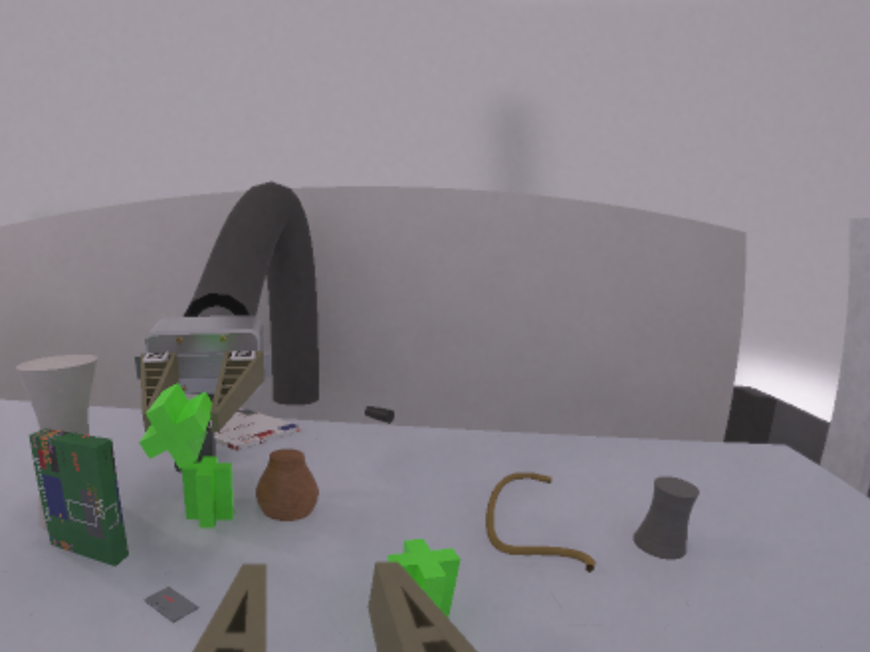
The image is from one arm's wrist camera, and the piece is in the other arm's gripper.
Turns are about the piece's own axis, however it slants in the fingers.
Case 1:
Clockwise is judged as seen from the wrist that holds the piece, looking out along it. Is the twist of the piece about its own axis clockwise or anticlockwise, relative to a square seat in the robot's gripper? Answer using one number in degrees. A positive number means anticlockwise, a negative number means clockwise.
-26
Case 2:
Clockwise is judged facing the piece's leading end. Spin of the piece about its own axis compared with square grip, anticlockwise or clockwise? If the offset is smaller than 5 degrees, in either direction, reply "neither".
Anticlockwise
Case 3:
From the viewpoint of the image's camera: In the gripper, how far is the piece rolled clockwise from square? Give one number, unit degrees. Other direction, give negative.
-26
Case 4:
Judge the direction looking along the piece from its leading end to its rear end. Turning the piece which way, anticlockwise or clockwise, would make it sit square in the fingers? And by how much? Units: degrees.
Clockwise, 26 degrees
